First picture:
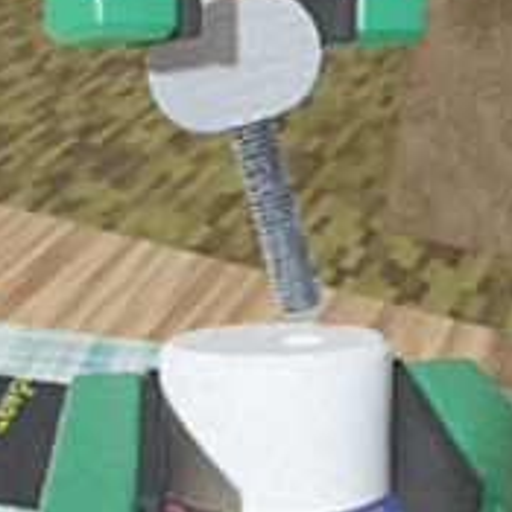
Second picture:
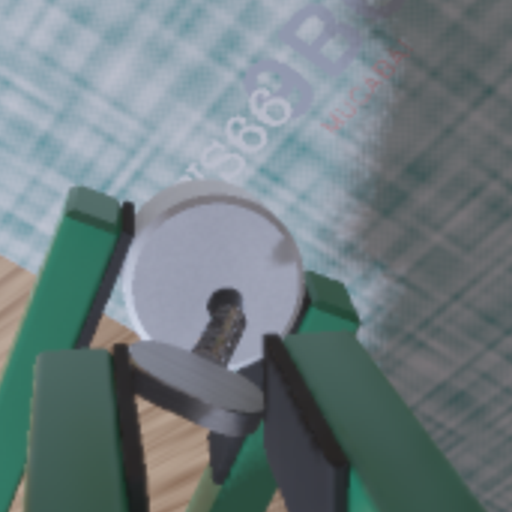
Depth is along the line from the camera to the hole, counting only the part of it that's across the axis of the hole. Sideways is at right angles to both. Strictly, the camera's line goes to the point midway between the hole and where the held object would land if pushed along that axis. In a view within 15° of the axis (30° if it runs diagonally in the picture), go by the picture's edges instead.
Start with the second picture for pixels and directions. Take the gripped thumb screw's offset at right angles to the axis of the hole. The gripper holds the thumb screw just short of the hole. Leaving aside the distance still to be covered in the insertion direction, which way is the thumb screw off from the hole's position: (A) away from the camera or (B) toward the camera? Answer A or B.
A

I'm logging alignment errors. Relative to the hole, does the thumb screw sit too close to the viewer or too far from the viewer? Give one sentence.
It sits too far from the viewer.

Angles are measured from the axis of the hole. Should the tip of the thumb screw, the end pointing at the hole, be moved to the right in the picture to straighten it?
No

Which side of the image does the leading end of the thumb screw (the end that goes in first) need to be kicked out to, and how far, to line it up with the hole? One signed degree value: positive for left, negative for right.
15°

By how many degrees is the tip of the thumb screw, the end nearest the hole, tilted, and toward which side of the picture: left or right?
15° to the right
